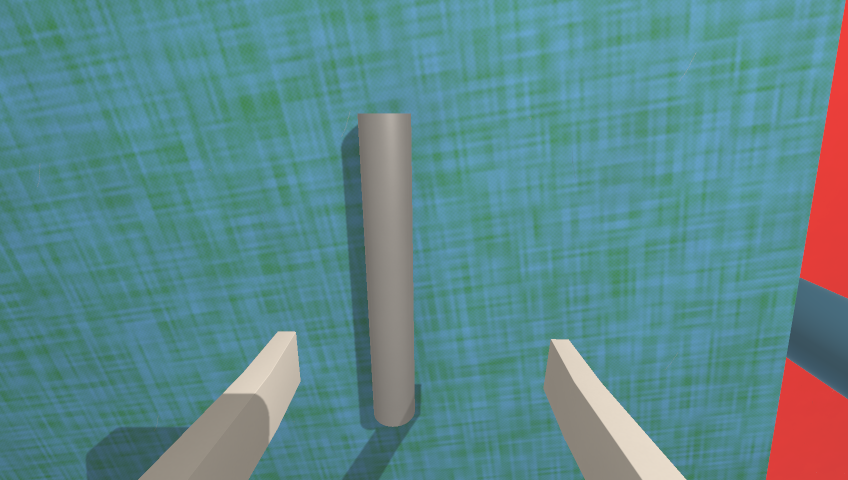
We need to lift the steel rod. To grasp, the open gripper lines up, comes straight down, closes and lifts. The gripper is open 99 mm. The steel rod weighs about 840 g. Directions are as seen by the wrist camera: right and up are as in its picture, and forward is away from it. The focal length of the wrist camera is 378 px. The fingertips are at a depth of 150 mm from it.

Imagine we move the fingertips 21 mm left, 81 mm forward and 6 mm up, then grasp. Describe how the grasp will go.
It's held firmly, and lifts cleanly.

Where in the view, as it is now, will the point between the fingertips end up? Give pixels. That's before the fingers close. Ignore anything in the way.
(388, 308)

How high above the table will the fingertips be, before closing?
10 mm

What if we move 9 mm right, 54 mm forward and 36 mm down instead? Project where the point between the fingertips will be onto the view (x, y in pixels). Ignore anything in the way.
(439, 395)

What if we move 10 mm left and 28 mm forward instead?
(400, 342)

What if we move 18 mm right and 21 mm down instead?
(468, 414)

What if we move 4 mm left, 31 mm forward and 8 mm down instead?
(414, 356)
